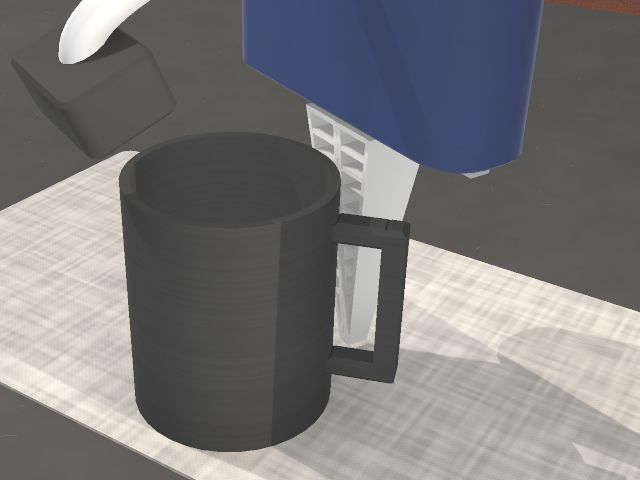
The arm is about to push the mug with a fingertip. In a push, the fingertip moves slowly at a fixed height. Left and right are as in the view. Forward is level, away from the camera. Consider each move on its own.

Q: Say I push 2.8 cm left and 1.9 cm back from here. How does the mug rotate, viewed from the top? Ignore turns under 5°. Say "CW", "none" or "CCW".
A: none

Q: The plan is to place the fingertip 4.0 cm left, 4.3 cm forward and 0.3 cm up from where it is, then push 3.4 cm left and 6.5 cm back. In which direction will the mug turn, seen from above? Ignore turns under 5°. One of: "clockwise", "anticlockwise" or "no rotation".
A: anticlockwise

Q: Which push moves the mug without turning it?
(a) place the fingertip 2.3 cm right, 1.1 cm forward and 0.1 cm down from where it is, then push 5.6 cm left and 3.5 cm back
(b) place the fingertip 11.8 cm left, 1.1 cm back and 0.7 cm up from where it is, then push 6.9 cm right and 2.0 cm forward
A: (a)

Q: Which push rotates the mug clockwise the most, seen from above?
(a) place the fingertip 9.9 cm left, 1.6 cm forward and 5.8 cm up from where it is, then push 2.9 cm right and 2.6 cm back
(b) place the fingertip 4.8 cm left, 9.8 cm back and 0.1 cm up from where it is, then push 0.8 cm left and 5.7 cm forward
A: (b)
